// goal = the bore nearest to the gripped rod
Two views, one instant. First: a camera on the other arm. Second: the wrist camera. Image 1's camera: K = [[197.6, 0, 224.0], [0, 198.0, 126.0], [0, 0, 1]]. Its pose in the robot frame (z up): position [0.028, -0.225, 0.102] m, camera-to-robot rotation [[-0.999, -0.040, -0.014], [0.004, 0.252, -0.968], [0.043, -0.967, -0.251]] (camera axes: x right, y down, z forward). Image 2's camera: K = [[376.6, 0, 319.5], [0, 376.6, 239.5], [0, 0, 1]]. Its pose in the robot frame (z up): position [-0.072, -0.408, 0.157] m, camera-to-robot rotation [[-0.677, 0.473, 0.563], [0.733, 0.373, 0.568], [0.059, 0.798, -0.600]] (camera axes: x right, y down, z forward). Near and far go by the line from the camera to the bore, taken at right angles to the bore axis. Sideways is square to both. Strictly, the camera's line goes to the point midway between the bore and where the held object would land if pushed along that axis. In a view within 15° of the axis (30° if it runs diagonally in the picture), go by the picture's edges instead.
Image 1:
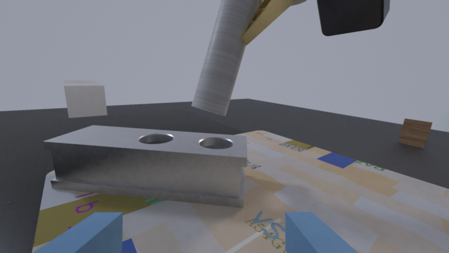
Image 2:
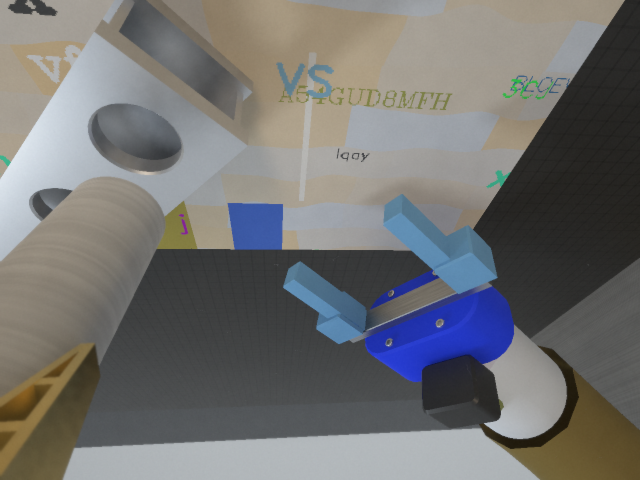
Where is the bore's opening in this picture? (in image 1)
[216, 142]
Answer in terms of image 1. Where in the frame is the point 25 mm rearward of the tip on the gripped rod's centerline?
[216, 82]
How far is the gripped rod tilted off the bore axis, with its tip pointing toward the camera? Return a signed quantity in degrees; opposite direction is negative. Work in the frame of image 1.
11.6
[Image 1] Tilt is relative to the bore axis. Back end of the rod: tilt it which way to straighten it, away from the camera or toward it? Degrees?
Toward the camera, 11.6°
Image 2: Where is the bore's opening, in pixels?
[137, 142]
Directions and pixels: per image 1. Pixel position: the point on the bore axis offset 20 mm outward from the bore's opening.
[217, 120]
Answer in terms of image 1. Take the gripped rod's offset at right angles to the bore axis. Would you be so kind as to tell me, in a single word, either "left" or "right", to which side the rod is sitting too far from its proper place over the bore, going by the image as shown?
left
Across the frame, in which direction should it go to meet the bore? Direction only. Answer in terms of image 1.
right
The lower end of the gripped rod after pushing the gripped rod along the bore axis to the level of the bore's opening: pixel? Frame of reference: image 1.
[207, 143]
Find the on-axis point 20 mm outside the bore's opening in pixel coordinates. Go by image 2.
[123, 181]
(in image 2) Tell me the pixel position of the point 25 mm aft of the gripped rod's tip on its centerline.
[84, 264]
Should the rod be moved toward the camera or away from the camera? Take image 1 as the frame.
away from the camera
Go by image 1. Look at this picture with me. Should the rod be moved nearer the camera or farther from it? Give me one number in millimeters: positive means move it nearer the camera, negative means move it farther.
-3.0 mm
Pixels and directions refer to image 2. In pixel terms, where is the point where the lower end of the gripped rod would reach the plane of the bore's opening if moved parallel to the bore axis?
[138, 159]
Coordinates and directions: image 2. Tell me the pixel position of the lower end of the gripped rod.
[118, 217]
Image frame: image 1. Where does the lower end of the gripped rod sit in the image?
[208, 111]
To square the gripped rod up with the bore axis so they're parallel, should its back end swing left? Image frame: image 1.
Yes
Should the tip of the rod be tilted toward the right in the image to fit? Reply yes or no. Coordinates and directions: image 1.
yes
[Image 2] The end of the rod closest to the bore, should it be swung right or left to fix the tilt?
It should be swung left.
